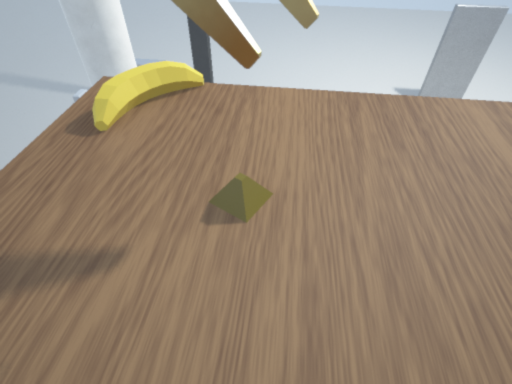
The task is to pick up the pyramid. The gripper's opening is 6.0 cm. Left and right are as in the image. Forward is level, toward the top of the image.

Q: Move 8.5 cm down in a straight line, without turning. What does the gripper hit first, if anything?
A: The pyramid
